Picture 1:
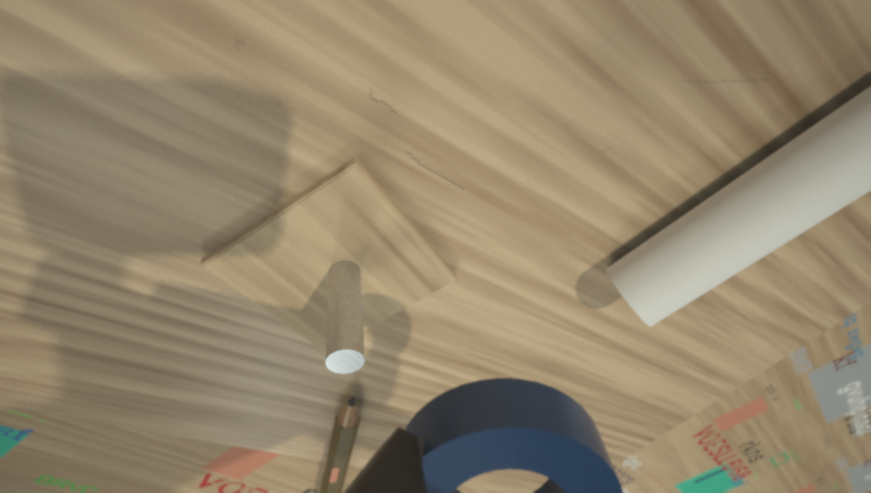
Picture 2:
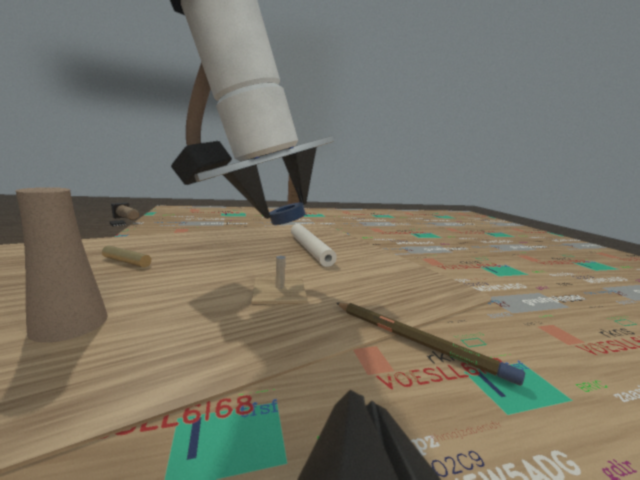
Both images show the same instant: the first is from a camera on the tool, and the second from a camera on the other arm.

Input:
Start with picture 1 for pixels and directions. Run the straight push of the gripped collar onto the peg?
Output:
No. Tilt the gripped collar's rear end 8° to the right and 18° further from the camera, pivoting on its leading end. Move the gripped collar 27 mm to the left and 6 mm further from the camera. Then guide it straight on.
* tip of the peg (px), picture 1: (345, 361)
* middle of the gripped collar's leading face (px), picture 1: (499, 460)
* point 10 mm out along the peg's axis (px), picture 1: (345, 401)
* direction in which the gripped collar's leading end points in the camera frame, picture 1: [0.00, -0.37, 0.93]
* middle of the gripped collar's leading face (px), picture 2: (288, 218)
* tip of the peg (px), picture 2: (280, 257)
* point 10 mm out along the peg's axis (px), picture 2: (281, 246)
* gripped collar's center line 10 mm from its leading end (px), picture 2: (285, 209)
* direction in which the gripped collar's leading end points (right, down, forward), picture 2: [0.27, 0.92, 0.30]
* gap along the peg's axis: 31 mm
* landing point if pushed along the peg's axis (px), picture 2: (287, 248)
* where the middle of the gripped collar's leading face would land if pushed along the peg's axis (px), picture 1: (463, 325)

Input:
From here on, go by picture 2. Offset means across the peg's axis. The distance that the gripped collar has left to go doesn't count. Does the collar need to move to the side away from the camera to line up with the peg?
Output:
No

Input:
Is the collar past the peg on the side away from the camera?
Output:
Yes
